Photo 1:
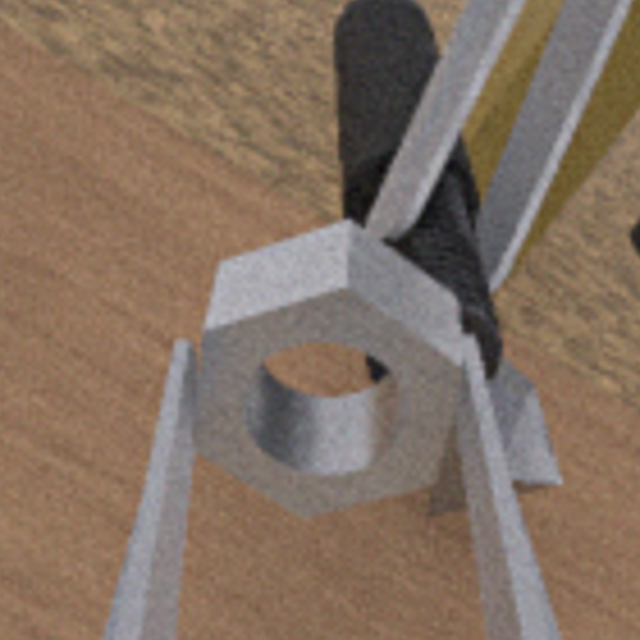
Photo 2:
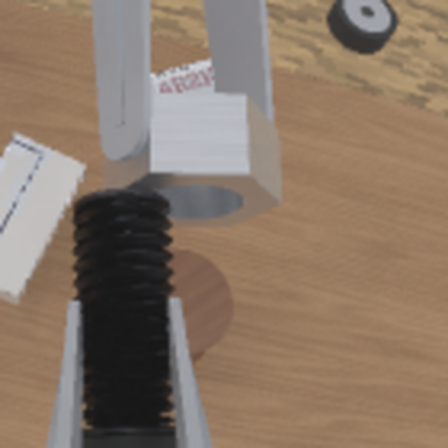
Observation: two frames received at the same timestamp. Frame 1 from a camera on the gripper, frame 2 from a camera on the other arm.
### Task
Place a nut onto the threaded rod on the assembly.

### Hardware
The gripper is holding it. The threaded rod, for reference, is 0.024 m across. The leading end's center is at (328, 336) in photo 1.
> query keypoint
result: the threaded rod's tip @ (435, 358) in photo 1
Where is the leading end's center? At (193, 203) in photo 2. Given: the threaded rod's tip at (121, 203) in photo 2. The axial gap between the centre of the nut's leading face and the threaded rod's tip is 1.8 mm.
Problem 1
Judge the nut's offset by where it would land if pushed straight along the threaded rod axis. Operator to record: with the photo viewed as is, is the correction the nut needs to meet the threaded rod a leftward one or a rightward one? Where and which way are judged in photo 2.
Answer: Leftward
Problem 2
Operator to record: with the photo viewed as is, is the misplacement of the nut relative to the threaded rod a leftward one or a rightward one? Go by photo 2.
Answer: Rightward
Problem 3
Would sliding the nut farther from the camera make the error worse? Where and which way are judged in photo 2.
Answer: Yes
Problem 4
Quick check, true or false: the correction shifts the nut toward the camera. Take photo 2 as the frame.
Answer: True
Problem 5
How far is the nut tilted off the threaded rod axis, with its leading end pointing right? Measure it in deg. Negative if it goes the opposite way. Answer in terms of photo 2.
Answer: -3
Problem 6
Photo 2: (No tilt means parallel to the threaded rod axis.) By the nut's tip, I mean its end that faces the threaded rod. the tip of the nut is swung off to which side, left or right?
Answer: left
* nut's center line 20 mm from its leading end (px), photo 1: (323, 409)
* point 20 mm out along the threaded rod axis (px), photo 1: (446, 432)
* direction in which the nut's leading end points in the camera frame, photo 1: [0.04, -0.47, 0.88]
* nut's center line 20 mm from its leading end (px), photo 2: (192, 129)
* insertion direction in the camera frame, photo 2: [0.03, 0.96, -0.29]
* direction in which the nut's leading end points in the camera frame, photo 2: [-0.02, 0.95, -0.32]
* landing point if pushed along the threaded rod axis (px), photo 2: (194, 210)
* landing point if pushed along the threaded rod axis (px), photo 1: (328, 330)
